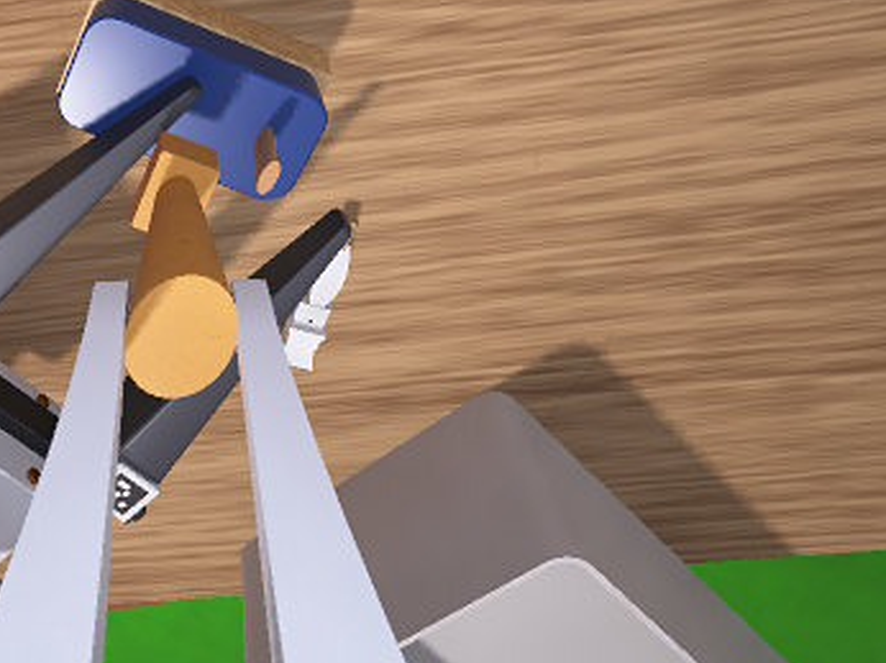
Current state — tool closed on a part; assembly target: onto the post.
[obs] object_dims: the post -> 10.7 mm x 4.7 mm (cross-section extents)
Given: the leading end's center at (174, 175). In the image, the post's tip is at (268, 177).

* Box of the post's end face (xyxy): [257, 161, 280, 194]
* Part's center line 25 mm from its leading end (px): (176, 217)
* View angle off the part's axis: 22.5°
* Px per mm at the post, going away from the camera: 3.3
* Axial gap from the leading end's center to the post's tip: 7.9 mm
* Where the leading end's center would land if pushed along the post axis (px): (175, 161)

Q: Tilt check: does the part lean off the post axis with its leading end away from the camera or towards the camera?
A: Away

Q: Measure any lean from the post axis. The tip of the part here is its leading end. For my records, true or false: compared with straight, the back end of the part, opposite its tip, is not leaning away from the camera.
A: True

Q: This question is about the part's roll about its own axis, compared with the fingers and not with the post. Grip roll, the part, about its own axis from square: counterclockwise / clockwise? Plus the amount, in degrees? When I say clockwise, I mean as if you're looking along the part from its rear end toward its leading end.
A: 22.3° clockwise

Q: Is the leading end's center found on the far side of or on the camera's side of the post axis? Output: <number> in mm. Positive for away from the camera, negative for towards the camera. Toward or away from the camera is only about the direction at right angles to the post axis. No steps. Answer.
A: -5.8

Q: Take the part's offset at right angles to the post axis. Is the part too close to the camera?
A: Yes.

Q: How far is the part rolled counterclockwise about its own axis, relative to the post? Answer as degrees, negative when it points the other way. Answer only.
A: 1.6

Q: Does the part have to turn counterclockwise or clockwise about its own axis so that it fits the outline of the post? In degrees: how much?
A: 1.6° clockwise

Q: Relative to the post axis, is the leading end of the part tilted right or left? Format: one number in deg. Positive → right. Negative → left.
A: -3.1
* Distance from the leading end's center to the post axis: 25.4 mm
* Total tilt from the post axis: 6.5°
